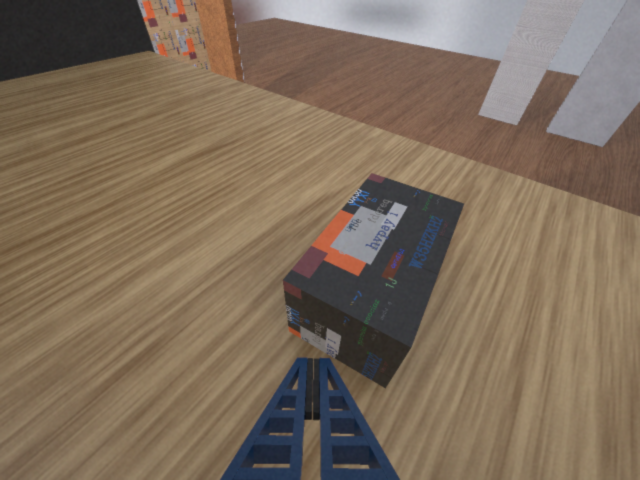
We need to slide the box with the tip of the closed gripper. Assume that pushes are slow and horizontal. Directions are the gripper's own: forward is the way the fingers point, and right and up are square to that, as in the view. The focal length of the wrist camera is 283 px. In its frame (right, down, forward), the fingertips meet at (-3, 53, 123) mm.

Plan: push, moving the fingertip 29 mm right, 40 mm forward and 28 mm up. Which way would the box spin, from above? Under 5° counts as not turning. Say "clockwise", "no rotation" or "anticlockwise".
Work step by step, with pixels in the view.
The push goes from (313, 361) to (367, 272).
In the view, it goes mostly up.
The center of mass is at (377, 266). Projected to the push's height, it's at (384, 241).
The push's line passes through the center of mass.
Pushing up, through the center of mass, slides it with almost no turn.
Answer: no rotation
